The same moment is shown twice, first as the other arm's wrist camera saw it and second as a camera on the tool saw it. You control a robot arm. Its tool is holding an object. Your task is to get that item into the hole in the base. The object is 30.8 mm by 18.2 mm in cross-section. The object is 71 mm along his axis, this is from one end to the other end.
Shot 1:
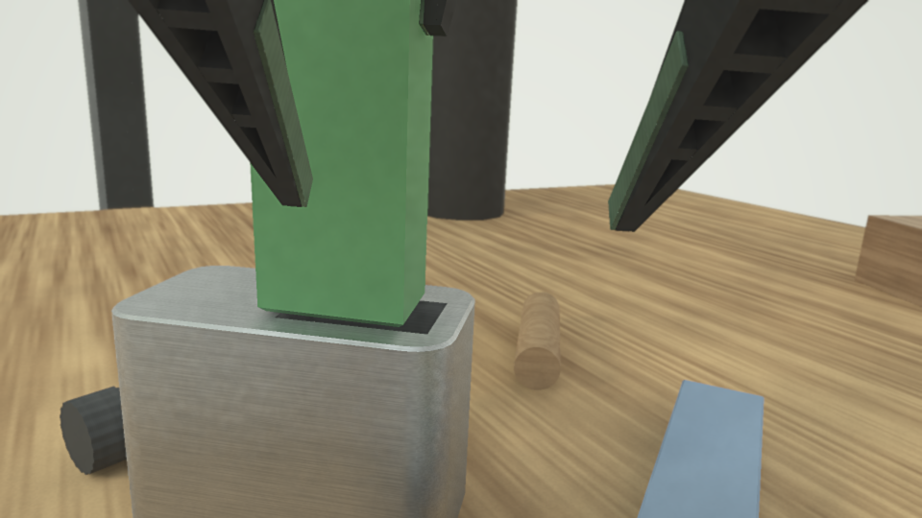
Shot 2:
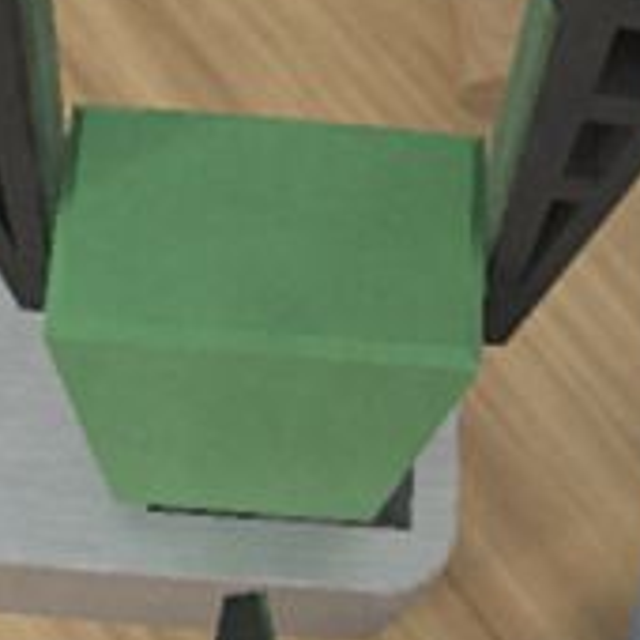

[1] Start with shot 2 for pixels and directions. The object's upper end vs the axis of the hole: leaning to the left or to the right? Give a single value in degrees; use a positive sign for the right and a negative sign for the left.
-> +1
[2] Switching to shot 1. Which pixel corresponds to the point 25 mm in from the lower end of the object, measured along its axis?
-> [343, 190]
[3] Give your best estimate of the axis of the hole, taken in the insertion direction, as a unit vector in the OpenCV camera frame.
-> [-0.04, 0.96, 0.26]
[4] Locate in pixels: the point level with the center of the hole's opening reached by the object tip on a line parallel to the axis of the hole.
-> [344, 307]
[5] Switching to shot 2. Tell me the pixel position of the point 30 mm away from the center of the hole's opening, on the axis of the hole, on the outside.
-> [296, 366]
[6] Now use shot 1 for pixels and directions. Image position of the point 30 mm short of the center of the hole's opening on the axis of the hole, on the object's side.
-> [365, 169]
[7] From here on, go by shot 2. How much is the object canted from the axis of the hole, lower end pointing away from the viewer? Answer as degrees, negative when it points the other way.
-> +3
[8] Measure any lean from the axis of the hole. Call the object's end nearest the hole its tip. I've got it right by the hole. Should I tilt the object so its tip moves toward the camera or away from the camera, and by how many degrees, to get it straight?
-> Tip toward the camera, 3°
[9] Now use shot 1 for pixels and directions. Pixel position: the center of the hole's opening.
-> [365, 310]
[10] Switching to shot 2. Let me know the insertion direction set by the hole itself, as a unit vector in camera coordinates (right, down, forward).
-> [-0.03, 0.28, 0.96]
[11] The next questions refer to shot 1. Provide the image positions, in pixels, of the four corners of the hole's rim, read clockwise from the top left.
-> [274, 317], [312, 289], [447, 303], [427, 334]
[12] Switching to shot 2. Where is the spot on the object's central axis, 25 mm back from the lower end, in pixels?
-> [253, 387]
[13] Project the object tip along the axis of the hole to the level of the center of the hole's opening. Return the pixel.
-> [247, 440]
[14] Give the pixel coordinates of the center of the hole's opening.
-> [284, 443]
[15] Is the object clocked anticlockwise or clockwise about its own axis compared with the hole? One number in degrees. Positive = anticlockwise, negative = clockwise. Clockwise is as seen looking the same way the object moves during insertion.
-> 0
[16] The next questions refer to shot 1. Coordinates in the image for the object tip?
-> [344, 304]
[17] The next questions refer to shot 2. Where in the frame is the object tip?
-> [247, 439]
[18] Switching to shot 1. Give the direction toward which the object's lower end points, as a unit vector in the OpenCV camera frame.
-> [-0.05, 0.95, 0.31]
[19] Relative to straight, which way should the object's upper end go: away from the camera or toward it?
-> Its upper end should go away from the camera.
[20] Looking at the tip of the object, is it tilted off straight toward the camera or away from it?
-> Away
